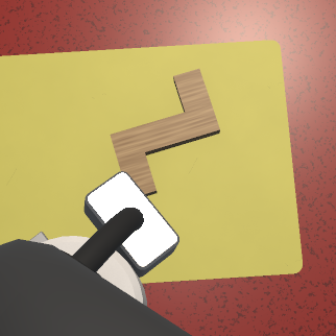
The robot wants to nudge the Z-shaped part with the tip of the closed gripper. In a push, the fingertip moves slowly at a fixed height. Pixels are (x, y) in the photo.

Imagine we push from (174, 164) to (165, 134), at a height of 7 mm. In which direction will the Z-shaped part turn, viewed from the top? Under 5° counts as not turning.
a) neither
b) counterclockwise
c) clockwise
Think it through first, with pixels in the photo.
In the photo, it goes mostly up.
The center of mass is at (165, 133).
The push's line passes through the center of mass.
Pushing up, through the center of mass, slides it with almost no turn.
Answer: a
